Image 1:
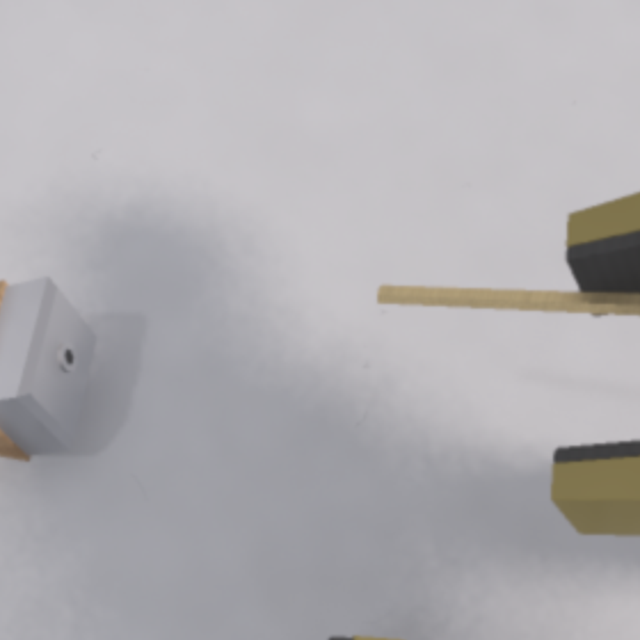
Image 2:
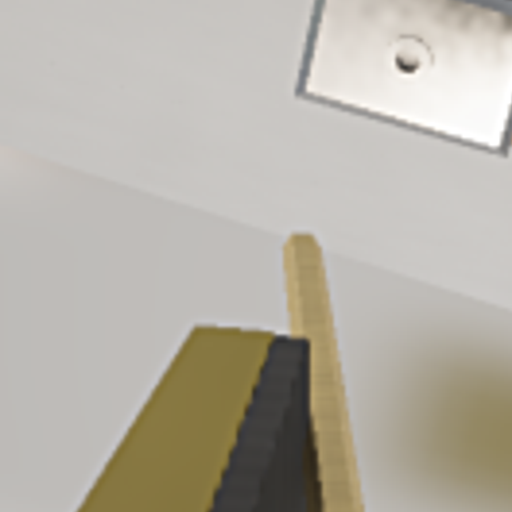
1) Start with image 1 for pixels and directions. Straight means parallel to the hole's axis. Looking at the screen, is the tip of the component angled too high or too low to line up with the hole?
Too high
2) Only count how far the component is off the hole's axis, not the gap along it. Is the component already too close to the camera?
Yes
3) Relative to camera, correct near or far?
Far
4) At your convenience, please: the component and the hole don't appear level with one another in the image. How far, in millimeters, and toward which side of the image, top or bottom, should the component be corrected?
Toward the bottom, 1.0 mm
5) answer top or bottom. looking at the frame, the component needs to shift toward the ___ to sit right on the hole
bottom
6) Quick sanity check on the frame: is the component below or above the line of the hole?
Above
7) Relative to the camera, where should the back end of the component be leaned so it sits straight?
Away from the camera
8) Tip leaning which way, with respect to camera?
Away from the camera.
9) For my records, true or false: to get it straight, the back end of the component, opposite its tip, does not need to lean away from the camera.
False
